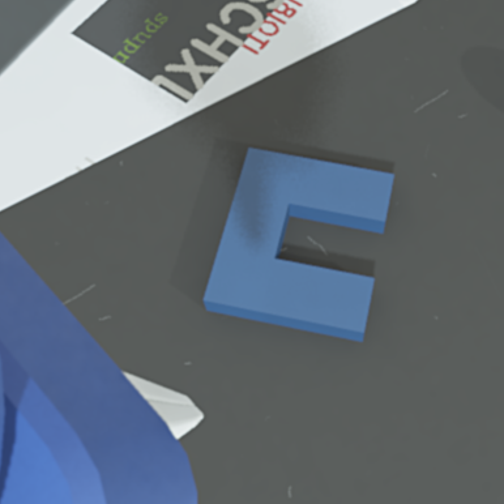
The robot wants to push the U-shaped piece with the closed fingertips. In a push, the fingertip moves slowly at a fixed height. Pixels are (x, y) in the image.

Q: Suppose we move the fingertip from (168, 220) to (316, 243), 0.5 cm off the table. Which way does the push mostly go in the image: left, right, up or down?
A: right

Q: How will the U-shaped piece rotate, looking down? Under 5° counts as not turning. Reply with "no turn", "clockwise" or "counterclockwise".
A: no turn
